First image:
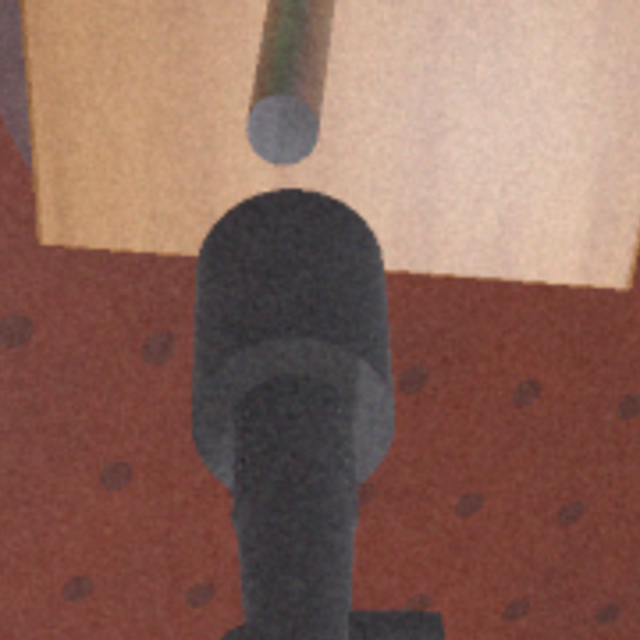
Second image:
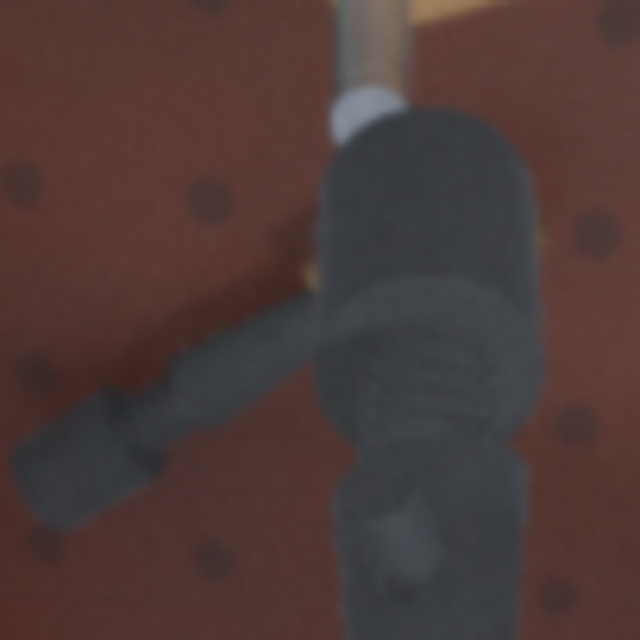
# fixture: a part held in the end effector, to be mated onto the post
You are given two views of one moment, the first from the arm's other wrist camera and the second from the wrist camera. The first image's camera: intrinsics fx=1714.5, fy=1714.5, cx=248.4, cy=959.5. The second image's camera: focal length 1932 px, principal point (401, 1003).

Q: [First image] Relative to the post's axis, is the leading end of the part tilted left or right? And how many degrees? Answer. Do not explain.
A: Left, 5°

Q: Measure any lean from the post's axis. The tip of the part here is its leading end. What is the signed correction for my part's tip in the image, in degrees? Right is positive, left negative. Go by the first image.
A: 5°

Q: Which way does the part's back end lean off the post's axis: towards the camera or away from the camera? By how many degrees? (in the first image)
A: Away, 1°

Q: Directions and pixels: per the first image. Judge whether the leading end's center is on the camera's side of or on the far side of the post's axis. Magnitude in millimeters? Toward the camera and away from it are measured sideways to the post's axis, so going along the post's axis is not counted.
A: Far side, 4.6 mm

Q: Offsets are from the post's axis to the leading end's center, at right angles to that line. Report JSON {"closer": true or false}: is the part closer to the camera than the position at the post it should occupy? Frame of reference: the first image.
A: {"closer": false}

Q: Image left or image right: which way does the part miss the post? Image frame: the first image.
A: Image right
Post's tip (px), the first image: (282, 130)
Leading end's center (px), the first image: (289, 273)
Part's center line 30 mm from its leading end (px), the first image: (295, 535)
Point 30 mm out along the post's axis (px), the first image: (249, 352)
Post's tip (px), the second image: (371, 123)
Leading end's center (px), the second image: (426, 204)
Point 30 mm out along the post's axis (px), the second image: (368, 421)
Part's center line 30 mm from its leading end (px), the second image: (430, 499)
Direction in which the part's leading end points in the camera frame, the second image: [0.00, -0.83, 0.56]
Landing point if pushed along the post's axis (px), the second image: (425, 86)
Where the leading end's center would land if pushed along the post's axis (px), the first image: (301, 187)
